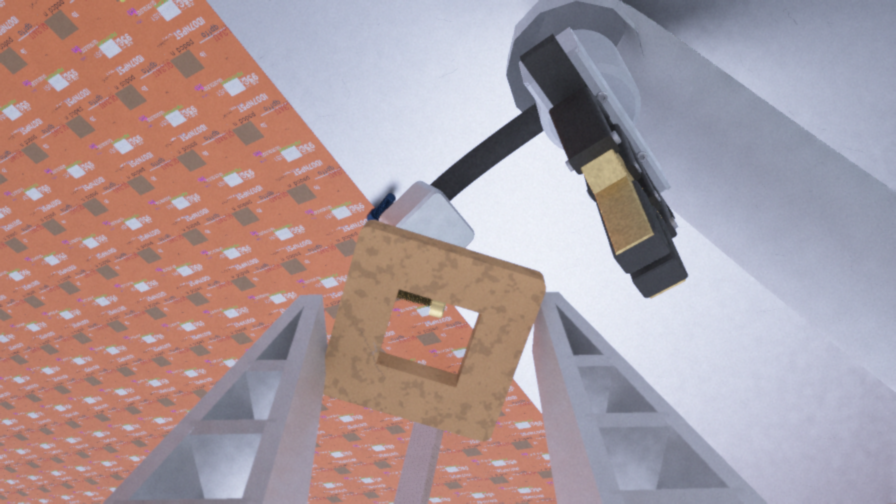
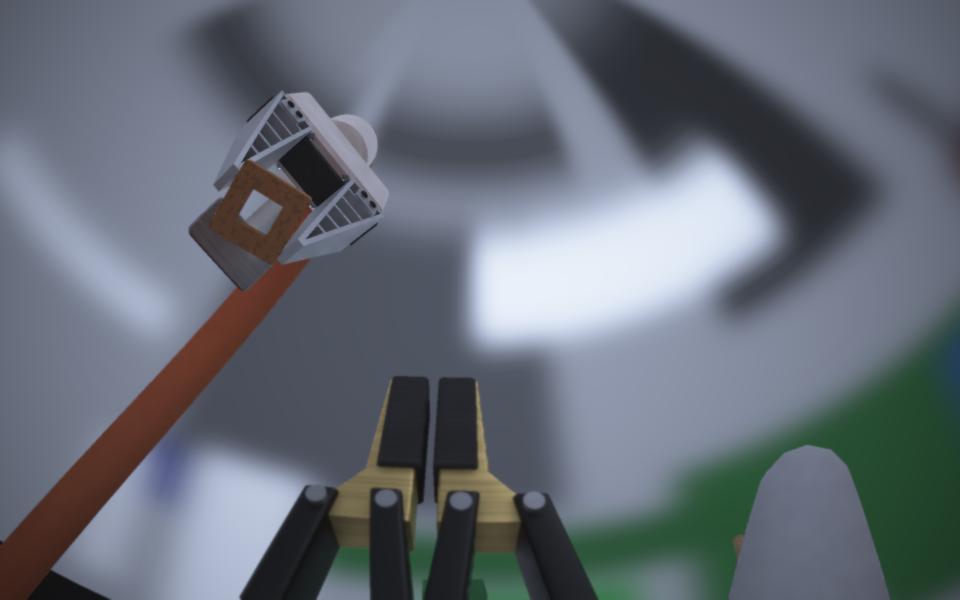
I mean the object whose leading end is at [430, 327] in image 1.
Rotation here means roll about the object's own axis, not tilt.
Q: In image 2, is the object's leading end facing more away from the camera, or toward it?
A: Toward

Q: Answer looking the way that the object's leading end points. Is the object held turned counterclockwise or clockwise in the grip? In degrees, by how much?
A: Clockwise, 17 degrees

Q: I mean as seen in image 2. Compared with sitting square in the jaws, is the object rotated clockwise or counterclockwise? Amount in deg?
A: Counterclockwise, 17 degrees
